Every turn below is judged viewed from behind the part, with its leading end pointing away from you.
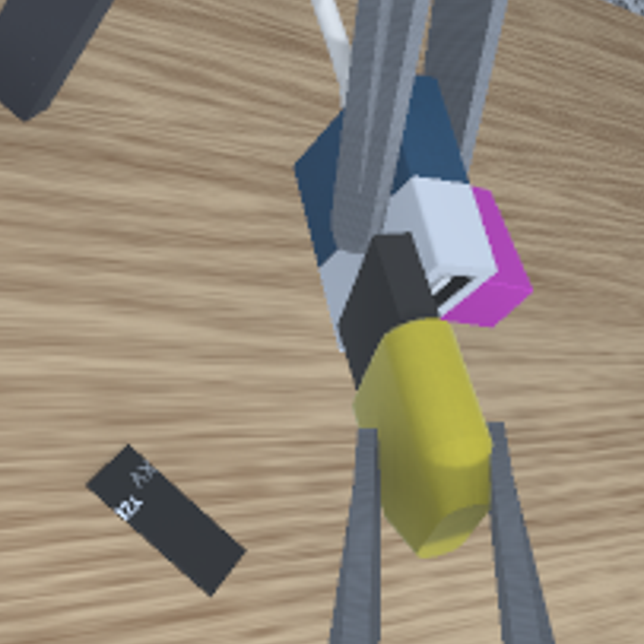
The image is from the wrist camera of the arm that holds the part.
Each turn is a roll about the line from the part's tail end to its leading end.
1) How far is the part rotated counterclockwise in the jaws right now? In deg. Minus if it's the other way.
-17.7
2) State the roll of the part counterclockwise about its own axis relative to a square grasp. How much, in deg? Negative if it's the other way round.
-17.7
